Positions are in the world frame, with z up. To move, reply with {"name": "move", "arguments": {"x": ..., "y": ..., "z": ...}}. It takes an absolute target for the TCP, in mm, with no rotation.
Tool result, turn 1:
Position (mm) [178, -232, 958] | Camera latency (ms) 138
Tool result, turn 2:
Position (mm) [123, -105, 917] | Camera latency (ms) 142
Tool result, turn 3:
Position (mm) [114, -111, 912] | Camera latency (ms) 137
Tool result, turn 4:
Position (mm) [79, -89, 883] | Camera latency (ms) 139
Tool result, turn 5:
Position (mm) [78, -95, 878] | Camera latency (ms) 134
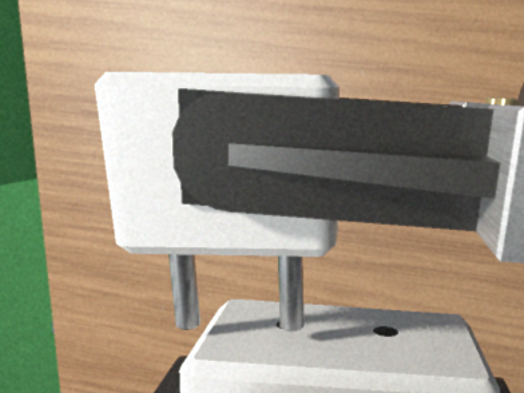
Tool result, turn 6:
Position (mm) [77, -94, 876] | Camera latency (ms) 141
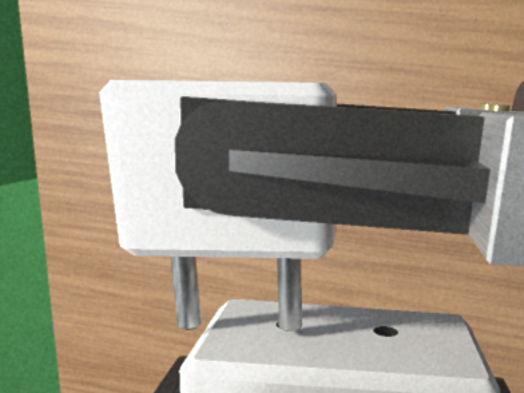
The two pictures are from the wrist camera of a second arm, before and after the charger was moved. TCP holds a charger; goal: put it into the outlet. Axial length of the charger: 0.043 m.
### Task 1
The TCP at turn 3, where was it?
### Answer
[114, -111, 912]
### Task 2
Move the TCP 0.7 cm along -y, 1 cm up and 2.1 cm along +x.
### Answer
{"name": "move", "arguments": {"x": 98, "y": -101, "z": 886}}
